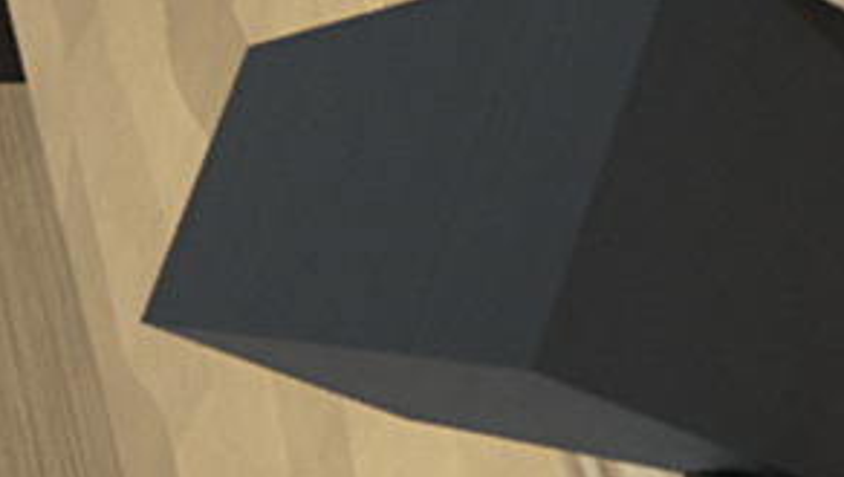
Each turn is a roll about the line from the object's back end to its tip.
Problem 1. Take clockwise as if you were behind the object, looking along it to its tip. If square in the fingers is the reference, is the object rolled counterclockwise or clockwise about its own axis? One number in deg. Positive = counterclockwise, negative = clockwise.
-23
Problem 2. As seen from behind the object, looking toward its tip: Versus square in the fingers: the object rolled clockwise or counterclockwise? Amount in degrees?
23° clockwise
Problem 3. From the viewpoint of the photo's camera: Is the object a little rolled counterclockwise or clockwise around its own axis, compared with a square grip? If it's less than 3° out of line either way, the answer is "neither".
clockwise
